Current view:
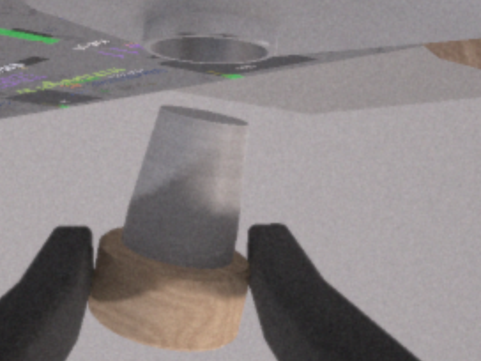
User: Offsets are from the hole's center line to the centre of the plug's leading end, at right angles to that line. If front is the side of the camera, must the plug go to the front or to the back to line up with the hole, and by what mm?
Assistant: To the back, 3.6 mm.

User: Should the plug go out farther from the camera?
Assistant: Yes

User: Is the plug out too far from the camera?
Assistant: No

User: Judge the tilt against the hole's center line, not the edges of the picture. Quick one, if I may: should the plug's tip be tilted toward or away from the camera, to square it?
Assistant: Away

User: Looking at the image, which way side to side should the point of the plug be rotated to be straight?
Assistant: Left
